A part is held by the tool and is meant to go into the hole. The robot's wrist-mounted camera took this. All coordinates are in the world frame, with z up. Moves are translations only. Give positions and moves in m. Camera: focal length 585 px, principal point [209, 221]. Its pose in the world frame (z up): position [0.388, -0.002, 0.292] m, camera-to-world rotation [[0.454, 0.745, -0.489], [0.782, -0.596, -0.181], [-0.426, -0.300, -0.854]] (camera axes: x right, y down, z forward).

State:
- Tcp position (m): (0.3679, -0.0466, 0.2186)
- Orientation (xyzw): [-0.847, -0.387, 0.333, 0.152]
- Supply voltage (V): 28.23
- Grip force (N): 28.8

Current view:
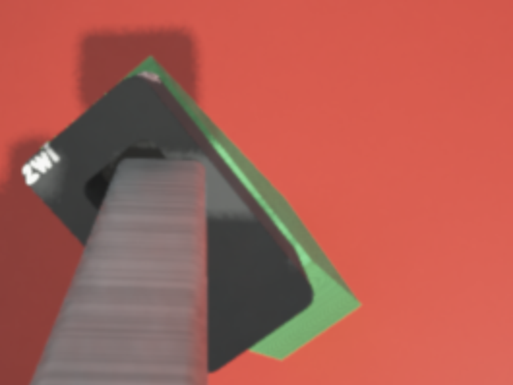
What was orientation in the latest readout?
[-0.847, -0.387, 0.333, 0.152]
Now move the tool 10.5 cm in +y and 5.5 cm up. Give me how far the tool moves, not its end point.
(0.0000, 0.1050, 0.0550)
